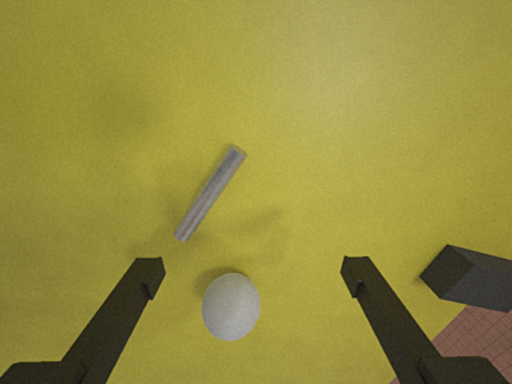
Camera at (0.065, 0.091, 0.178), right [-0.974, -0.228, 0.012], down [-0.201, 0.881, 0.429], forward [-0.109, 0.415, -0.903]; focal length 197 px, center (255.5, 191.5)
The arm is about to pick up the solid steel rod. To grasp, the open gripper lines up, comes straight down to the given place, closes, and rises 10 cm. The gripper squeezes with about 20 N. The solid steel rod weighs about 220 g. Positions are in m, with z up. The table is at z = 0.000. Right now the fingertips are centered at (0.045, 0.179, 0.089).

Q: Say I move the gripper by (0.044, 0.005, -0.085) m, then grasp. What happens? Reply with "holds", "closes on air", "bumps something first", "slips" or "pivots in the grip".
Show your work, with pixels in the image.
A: Open fingertips: (153, 195) and (262, 195)
Their height above the table: 0.004 m
Way in: clear.
The fingers overlap it by 0.014 m from their tips.
Width at the pads: 0.030 m
Once gripped, the pads press on it head-on.
Weight: about 220 g
Center of mass: (207, 196), 0.002 m horizontally from the middle of where it's gripped
The pads can hold that.
Answer: holds

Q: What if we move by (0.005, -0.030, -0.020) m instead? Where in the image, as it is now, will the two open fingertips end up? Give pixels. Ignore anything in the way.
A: (171, 204) and (341, 203)

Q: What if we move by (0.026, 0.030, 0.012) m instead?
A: (109, 310) and (288, 309)

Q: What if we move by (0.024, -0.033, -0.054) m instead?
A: (162, 174) and (301, 174)

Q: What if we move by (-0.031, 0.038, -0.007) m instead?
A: (209, 302) and (355, 301)

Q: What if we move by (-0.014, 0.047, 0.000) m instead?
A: (182, 316) and (332, 315)

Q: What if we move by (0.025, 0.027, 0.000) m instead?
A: (124, 289) and (289, 288)

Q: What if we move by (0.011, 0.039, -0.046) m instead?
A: (171, 255) and (291, 254)

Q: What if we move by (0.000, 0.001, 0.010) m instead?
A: (157, 279) and (347, 278)
